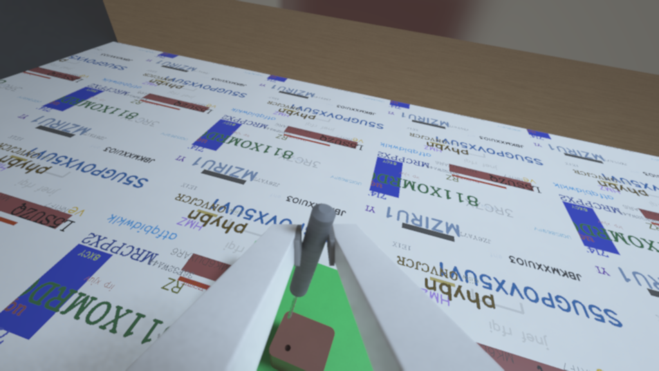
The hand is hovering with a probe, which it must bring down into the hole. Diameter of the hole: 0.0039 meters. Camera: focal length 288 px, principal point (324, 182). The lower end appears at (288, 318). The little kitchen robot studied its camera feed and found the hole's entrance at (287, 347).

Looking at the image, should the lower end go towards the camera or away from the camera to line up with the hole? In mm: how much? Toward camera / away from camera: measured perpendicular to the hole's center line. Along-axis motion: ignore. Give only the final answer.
Towards, 1 mm

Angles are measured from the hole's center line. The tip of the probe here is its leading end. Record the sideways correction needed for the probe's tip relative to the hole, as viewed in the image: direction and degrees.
Right, 7°

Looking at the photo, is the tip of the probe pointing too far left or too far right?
It's pointing too far left.

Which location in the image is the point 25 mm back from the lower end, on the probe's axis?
(295, 297)

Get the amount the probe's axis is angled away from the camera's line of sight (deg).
23 degrees

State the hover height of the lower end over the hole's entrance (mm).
40 mm

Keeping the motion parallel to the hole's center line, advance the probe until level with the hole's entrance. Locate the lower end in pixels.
(287, 345)
